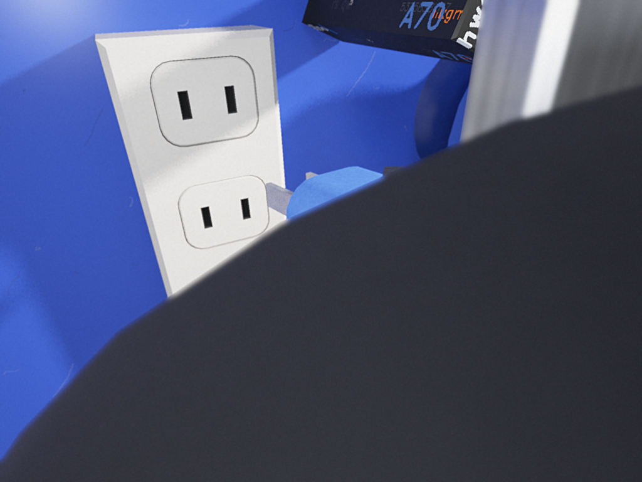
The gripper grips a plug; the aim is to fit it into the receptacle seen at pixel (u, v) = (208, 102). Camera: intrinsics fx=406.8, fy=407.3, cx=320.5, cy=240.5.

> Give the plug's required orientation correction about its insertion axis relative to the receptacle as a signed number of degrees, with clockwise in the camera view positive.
-2.6°

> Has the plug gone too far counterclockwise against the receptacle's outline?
No

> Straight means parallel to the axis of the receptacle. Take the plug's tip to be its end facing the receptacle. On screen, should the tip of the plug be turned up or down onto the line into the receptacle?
up

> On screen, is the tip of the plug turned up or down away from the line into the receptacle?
down

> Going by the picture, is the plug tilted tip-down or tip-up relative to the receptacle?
tip-down

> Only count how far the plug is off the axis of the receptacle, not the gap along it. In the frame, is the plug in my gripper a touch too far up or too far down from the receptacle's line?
down

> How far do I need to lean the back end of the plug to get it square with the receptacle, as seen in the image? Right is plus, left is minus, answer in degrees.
-12.9°

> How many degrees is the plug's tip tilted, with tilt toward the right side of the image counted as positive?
-12.9°

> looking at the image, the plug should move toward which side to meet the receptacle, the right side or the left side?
the left side

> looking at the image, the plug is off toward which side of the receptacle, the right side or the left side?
the right side

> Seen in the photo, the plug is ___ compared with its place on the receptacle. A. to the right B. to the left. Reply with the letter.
A
